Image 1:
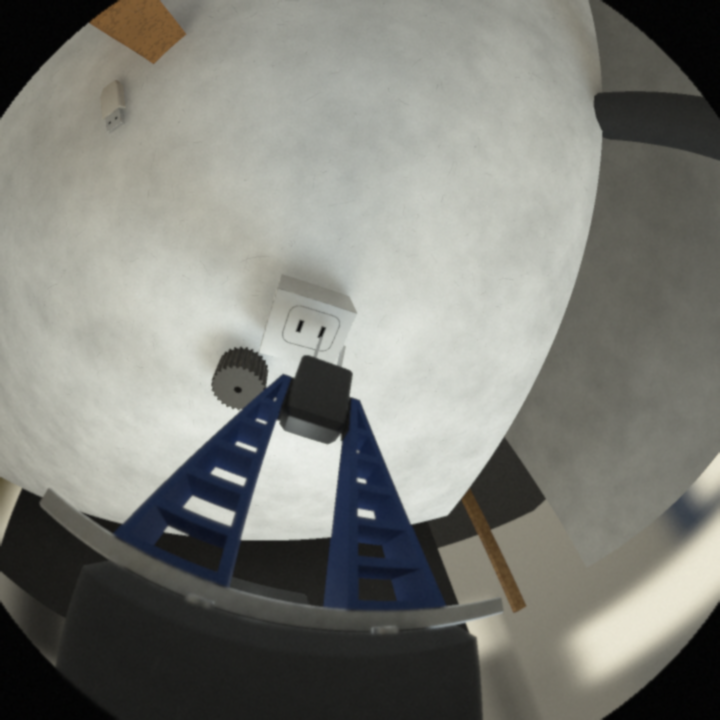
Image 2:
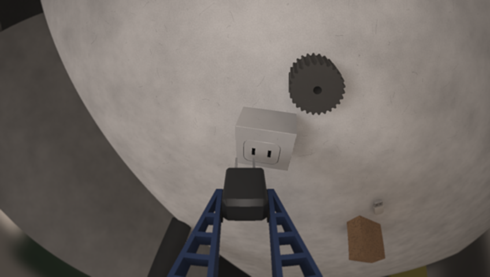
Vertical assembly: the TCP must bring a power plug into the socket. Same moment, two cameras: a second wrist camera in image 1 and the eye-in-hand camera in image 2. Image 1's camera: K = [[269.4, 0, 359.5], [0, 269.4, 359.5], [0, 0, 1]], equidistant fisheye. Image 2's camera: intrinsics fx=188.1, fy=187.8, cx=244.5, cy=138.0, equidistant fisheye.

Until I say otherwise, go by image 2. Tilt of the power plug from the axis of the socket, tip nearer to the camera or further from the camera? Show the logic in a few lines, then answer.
If it were straight, the power plug would be seen about 48° from end-on
It's seen about 33° from end-on
Its tail end leans 48 - 33 = 15° nearer to the camera, so its tip points further from the camera
Answer: Further
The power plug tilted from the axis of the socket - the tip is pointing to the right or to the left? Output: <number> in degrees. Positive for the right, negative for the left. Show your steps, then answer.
Tip at [244, 160]
50 mm back along its center line: [244, 210]
If it were straight, that would be at [227, 220]
The difference has a component of 14.3 px to the right
At about 1.77 px/mm, that's 14.3 / 1.77 = 8.1 mm
Its tail end leans asin(8.1 / 50) = 9° that way, so its tip points to the left
Answer: -9
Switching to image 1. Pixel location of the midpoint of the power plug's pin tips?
[331, 345]
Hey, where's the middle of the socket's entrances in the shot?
[310, 329]
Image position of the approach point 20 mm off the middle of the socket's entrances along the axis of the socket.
[312, 347]
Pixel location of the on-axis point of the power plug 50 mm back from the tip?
[310, 425]
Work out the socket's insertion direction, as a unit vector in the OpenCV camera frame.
[-0.20, -0.54, 0.82]
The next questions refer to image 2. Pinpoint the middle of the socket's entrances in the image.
[261, 152]
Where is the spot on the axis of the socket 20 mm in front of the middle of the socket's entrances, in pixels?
[257, 171]
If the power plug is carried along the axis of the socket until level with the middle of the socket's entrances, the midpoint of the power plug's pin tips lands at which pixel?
[247, 150]
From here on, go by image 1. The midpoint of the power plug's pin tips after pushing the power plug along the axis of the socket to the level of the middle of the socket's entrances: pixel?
[329, 335]
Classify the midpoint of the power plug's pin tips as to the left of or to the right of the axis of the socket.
Right
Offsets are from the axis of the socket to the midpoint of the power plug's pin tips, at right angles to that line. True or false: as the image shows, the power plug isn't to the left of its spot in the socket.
True
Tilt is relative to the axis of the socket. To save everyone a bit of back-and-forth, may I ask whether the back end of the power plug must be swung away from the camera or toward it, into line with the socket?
Toward
